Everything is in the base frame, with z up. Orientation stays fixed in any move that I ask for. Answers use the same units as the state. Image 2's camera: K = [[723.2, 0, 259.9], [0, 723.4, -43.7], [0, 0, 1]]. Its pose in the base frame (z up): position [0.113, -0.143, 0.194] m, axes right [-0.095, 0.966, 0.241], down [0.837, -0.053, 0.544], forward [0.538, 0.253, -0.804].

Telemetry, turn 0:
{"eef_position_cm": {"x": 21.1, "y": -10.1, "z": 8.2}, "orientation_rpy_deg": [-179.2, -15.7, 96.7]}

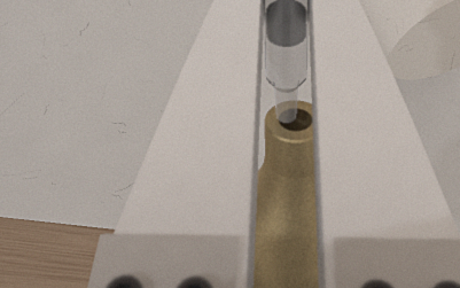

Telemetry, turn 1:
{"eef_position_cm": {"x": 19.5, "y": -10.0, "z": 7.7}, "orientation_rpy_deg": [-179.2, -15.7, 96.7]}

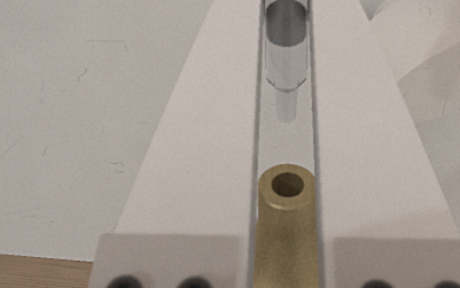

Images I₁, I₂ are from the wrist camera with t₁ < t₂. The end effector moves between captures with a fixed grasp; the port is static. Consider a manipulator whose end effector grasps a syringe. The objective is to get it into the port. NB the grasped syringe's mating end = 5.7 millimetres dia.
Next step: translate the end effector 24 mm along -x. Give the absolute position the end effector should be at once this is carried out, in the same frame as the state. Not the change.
{"x": 17.1, "y": -10.0, "z": 7.7}

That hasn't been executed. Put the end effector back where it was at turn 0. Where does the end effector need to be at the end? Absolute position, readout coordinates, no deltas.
{"x": 21.1, "y": -10.1, "z": 8.2}
